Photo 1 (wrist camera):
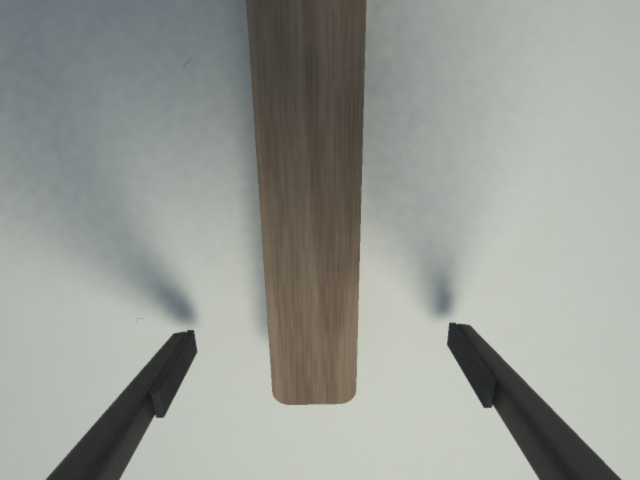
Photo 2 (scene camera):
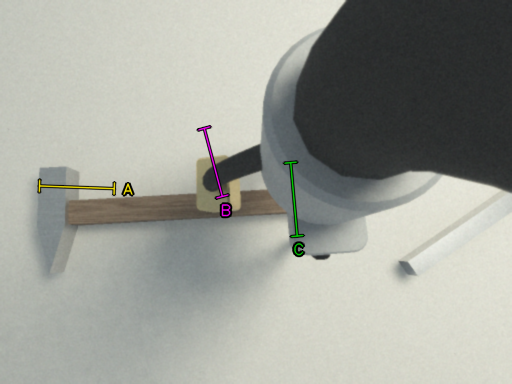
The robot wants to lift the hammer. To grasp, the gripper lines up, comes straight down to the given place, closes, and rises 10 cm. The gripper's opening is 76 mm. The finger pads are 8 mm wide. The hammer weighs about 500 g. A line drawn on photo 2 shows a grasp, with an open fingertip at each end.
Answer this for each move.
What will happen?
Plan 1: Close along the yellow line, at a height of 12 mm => It's held firmly, and lifts cleanly.
